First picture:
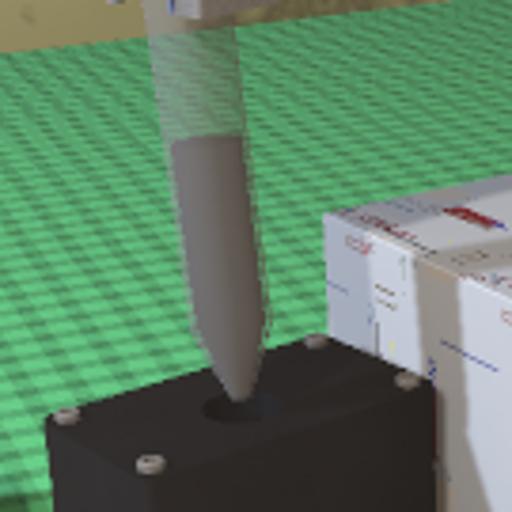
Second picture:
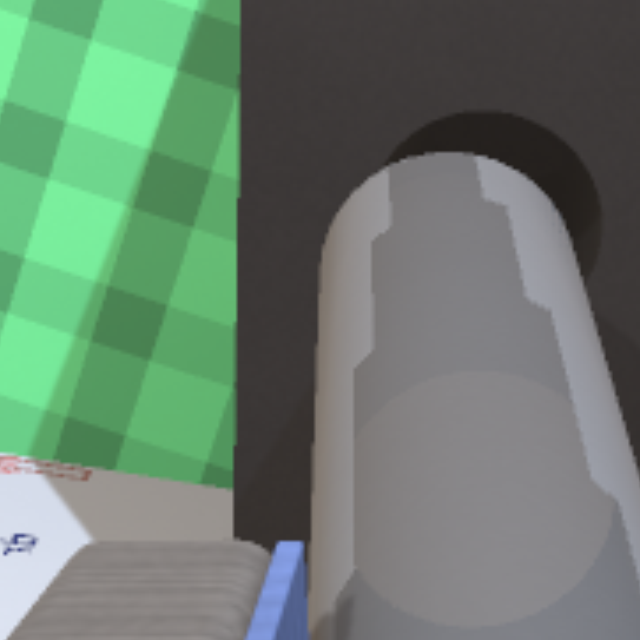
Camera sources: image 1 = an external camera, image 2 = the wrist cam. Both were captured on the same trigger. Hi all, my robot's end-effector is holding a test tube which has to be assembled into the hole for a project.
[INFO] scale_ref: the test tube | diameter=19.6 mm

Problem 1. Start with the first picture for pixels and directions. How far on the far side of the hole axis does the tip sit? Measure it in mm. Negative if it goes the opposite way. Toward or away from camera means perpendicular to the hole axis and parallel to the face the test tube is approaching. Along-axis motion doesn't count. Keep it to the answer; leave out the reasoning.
-4

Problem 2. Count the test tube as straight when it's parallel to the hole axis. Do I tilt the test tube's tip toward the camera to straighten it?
No.

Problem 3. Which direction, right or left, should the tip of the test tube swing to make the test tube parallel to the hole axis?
Left
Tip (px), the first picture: [241, 397]
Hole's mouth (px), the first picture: [242, 407]
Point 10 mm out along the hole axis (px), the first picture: [239, 368]
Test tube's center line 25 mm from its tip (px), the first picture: [227, 297]
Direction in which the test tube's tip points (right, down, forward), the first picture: [0.11, 0.93, 0.35]
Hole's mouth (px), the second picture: [485, 224]
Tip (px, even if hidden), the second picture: [440, 210]
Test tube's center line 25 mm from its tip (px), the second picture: [451, 304]
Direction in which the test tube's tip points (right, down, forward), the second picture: [-0.12, -0.29, 0.95]
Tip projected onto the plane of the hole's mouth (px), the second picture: [443, 196]
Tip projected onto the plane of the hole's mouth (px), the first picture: [242, 413]

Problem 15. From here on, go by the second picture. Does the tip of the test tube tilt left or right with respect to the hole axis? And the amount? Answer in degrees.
6° left
